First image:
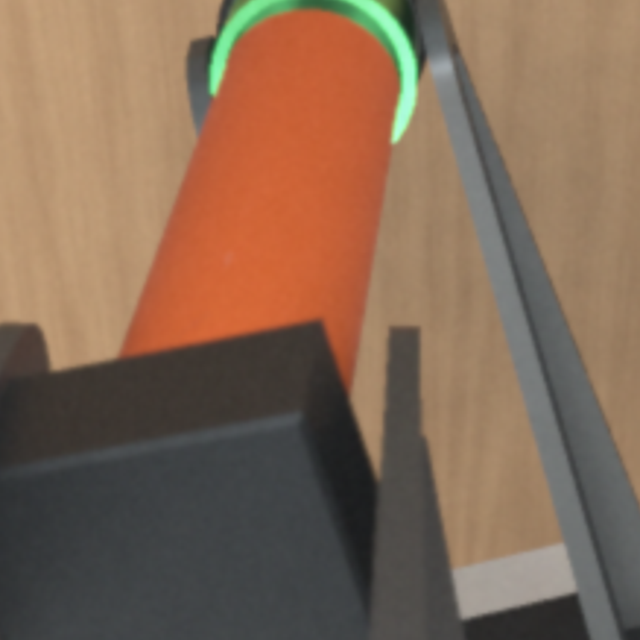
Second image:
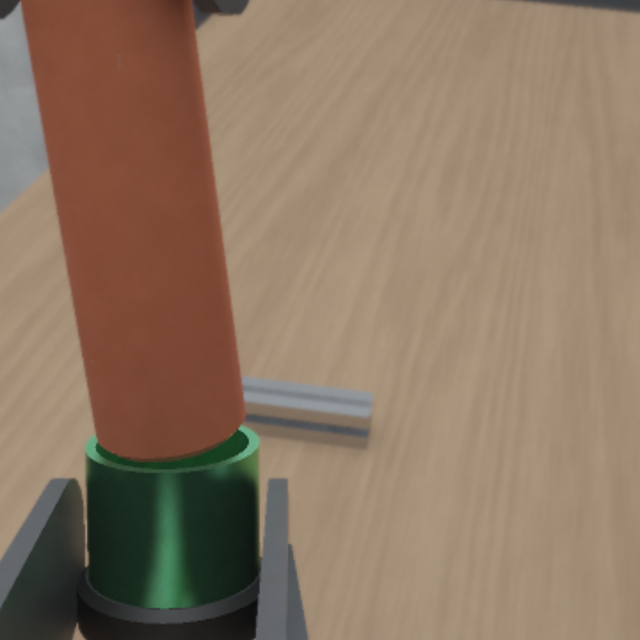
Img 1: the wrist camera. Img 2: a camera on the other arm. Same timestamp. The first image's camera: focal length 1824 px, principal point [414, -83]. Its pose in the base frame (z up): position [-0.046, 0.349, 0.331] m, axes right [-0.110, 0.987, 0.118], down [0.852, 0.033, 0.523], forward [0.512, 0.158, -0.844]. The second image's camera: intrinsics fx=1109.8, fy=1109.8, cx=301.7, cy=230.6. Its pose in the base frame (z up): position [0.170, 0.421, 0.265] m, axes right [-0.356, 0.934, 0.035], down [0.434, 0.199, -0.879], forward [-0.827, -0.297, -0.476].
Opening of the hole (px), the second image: [172, 442]
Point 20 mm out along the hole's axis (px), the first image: [300, 143]
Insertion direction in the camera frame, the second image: [0.00, 0.99, 0.14]
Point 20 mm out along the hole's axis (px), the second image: [170, 287]
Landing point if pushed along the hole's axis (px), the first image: [313, 81]
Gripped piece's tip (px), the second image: [172, 429]
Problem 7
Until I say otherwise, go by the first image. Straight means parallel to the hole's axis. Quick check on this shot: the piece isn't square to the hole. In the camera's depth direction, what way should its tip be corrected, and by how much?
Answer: Away from the camera, 11°
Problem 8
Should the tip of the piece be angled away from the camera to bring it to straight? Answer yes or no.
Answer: yes
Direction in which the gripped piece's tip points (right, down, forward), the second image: [0.11, 0.95, 0.28]
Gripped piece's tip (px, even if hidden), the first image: [312, 86]
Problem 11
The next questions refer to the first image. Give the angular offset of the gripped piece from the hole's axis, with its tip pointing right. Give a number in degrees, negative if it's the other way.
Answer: 1
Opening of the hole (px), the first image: [313, 81]
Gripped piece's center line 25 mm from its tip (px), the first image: [279, 210]
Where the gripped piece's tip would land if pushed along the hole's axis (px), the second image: [172, 442]
